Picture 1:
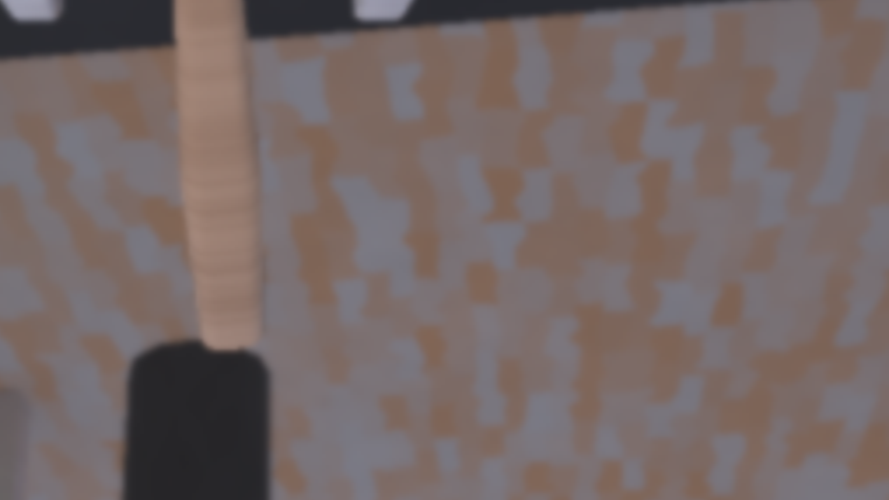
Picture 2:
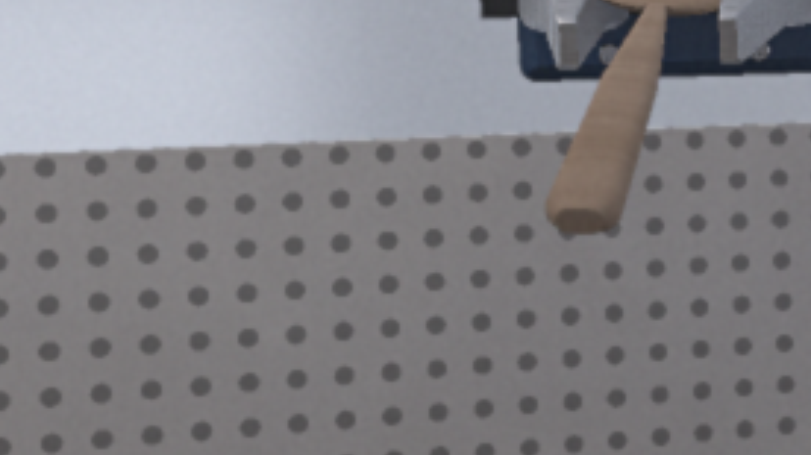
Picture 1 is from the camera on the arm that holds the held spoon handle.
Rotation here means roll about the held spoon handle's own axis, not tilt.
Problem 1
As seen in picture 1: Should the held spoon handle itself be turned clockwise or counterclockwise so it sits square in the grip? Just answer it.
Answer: clockwise
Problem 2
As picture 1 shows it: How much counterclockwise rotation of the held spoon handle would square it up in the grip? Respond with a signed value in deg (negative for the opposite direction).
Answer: -6
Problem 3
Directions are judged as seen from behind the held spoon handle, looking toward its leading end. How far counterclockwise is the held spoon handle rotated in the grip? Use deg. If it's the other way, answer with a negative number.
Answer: 6
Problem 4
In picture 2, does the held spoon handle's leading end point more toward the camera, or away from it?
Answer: toward
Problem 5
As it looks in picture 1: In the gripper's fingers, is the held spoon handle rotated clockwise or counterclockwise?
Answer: counterclockwise
